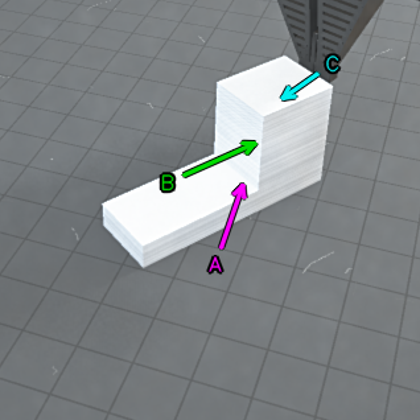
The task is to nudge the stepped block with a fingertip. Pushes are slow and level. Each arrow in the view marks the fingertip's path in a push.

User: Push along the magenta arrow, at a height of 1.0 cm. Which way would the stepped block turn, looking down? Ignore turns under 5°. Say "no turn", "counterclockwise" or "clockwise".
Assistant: clockwise
